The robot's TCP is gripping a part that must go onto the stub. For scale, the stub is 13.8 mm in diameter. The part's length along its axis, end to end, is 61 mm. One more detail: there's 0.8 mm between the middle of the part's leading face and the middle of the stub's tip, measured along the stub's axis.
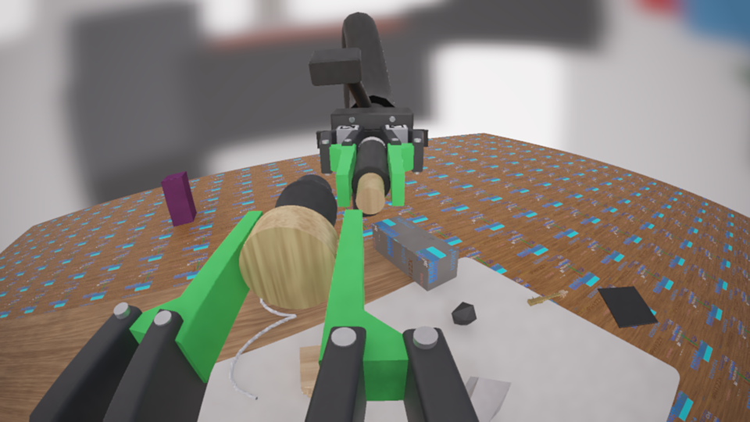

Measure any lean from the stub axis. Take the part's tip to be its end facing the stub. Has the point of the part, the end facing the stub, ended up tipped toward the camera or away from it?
Away from it
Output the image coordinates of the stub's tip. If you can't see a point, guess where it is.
x=370, y=201
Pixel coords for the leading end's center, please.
x=311, y=193
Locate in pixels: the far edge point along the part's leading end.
x=308, y=211
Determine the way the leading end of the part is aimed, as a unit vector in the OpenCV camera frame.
[-0.07, -0.43, 0.90]
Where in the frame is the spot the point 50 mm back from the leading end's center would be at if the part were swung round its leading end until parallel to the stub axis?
x=284, y=254
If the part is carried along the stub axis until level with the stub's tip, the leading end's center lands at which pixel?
x=312, y=193
